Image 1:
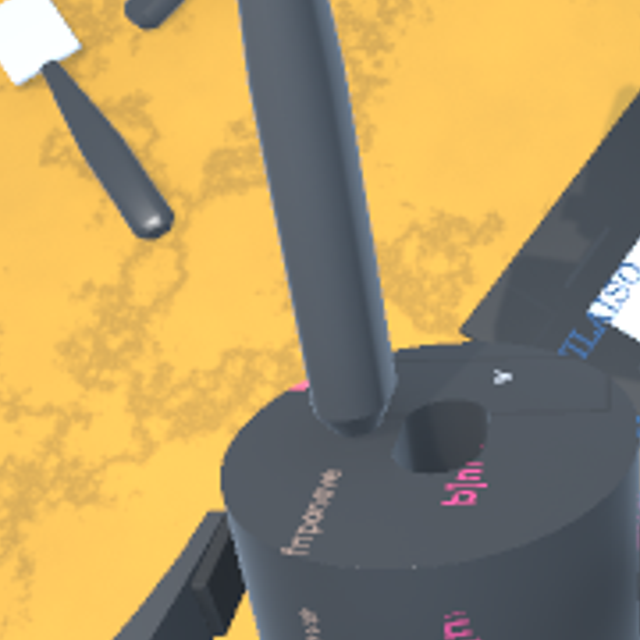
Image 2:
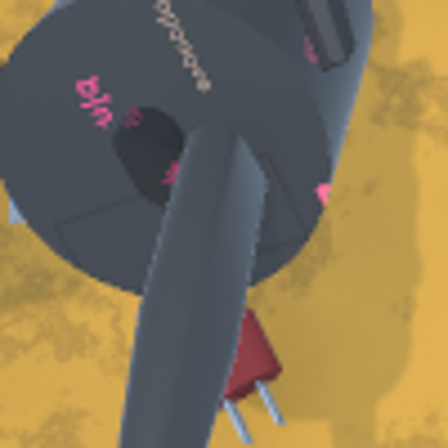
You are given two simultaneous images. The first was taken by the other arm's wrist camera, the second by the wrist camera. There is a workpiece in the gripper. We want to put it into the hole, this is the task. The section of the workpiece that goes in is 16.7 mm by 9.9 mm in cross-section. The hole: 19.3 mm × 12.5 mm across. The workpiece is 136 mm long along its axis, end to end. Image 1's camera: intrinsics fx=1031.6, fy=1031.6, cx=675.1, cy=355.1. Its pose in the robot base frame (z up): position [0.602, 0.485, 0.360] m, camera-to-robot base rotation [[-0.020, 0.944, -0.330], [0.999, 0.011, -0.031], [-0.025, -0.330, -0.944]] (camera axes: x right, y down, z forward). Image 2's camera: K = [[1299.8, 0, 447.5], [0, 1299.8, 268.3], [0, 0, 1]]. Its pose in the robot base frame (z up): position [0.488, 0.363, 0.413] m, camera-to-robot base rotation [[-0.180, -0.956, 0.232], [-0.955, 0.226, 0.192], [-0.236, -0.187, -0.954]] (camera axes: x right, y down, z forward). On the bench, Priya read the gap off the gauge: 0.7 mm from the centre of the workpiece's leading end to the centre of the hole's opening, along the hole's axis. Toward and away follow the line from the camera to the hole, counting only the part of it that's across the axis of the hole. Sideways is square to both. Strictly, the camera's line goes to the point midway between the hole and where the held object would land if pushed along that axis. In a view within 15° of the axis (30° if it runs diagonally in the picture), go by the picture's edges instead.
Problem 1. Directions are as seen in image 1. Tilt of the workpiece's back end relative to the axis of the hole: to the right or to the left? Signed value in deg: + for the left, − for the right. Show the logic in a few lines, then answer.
Leading end at (360, 420)
50 mm back along its center line: (295, 61)
If it were straight, that would be at (298, 68)
The difference has a component of 3.9 px to the left
At about 8.57 px/mm, that's 3.9 / 8.57 = 0.5 mm
Its back end leans asin(0.5 / 50) = 1° that way, so its leading end points to the right
Final answer: 1
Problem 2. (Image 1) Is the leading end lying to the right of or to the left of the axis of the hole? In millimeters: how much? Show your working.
Leading end at (360, 420), hole at (442, 434)
Gap along the axis ≈ 0.7 mm
Pushed straight in, it lands at (361, 425)
Its miss has a component of 78.8 px to the left
Scale that way ≈ 7.27 px/mm
Offset = 78.8 / 7.27 = 10.8 mm
Final answer: Left, 10.8 mm
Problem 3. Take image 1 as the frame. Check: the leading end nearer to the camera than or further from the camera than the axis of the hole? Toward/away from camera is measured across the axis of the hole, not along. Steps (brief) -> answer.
Image 1: leading end at (360, 420), hole at (442, 434)
Image 2: leading end at (229, 154), hole at (157, 158)
Let g be the gap along the axis, d the offset away from image 1's camera, and s the offset to the right in image 1
s ≈ -10.8 mm
In image 1 it looks 3.6 mm out along the axis: 0.85 g + 0.52 d + 0.02 s = 3.6
In image 2 it looks 9.8 mm across the axis (right is positive): 0.93 d - 0.37 s = 9.8
Solving: g = 0.7 mm, d = 6.2 mm
Final answer: Further
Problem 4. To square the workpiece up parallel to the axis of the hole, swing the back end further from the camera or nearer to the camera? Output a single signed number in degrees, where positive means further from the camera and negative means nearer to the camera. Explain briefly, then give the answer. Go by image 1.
If it were straight, the workpiece would be seen about 60° from end-on
It's seen about 66° from end-on
Its back end leans 66 - 60 = 6° further from the camera, so its leading end points nearer to the camera
Final answer: -6
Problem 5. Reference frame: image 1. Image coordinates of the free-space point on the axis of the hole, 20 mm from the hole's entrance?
(425, 307)
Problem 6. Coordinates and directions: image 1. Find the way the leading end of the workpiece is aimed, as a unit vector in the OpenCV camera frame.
[0.05, 0.92, 0.38]
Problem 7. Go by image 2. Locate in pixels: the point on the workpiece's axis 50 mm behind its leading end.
(185, 340)
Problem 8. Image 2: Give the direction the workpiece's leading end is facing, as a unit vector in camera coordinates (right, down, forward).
[-0.02, -0.58, 0.82]
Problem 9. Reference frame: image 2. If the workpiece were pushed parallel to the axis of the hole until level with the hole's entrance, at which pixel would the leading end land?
(230, 152)
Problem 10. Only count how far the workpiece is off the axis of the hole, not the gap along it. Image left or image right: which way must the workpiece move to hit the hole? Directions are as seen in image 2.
Image left
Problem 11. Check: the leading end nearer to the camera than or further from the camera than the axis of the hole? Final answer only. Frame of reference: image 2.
Nearer
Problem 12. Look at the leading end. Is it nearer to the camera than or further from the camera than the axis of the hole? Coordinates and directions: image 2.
Nearer
